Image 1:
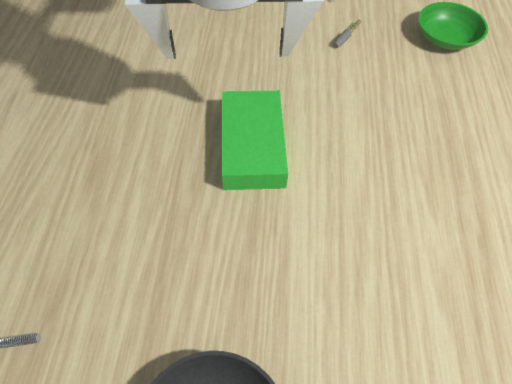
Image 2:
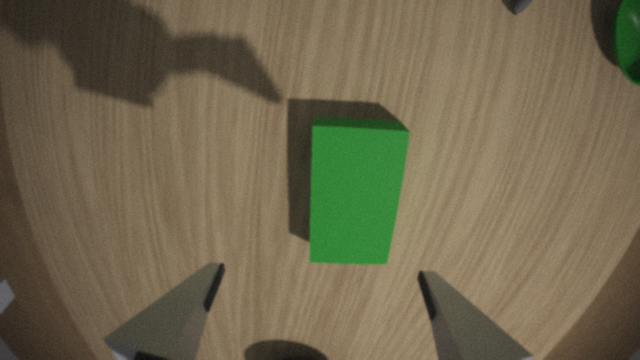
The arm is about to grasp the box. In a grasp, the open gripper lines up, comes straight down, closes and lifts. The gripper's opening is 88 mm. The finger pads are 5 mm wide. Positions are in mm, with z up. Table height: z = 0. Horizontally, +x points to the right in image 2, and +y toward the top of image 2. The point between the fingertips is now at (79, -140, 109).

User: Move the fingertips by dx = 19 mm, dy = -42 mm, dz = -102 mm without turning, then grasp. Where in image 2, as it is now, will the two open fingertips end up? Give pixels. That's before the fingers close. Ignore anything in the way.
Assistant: (293, 223) and (401, 226)

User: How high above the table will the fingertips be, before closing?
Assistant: 6 mm

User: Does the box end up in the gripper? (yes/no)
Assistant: yes
